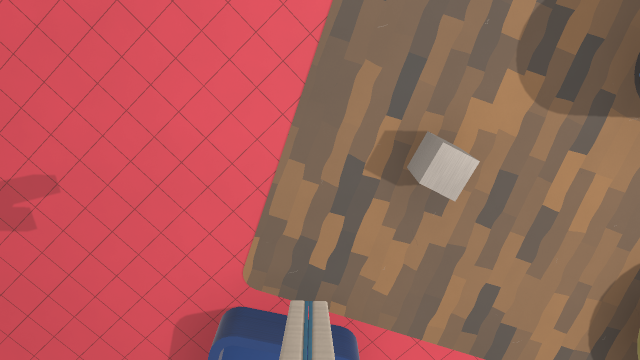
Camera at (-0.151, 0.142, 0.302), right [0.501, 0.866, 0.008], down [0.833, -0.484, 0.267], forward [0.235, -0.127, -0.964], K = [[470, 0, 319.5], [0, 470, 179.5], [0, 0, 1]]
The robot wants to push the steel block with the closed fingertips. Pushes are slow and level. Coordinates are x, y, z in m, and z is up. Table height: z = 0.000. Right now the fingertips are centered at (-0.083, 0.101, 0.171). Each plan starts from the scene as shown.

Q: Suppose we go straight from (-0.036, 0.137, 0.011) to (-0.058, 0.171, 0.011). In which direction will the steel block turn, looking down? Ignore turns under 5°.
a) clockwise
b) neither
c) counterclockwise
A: a

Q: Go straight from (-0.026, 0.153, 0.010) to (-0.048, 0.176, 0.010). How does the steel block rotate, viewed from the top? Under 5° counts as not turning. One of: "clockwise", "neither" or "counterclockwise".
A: counterclockwise

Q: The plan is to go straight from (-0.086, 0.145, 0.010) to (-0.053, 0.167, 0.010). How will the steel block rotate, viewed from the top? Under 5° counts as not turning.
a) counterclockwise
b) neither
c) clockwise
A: a

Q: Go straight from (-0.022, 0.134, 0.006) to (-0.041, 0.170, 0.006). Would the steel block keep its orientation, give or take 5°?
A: No

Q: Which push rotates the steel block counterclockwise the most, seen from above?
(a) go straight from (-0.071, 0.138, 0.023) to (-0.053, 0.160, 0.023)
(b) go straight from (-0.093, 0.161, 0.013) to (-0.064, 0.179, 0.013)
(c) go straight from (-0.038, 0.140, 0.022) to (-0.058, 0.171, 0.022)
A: (a)

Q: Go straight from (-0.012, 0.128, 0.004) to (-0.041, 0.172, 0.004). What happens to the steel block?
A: It slides, and turns counterclockwise by about 25° (seen from above).

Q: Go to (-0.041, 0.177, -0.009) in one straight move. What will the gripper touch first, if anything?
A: The steel block
